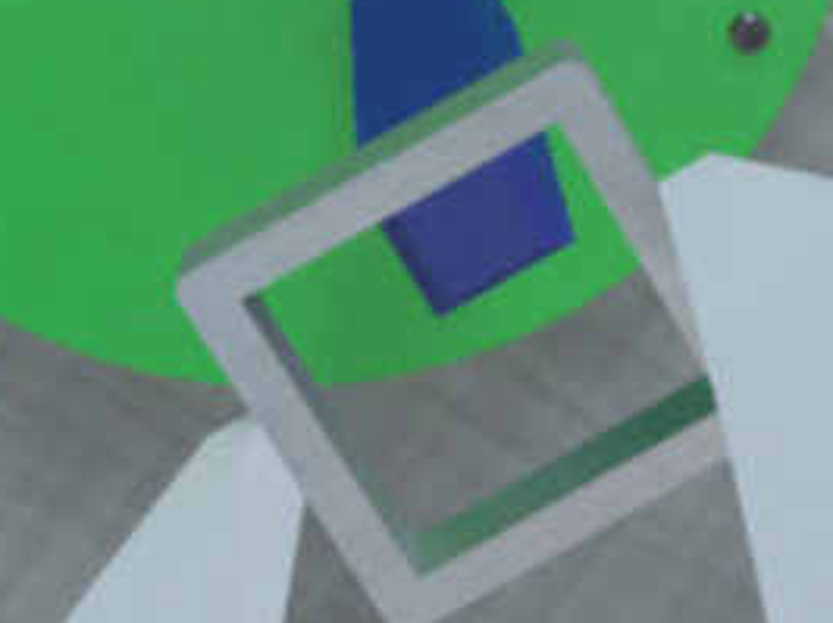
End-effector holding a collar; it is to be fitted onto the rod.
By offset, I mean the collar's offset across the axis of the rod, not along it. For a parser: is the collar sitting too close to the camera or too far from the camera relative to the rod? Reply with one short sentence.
It is too close to the camera.
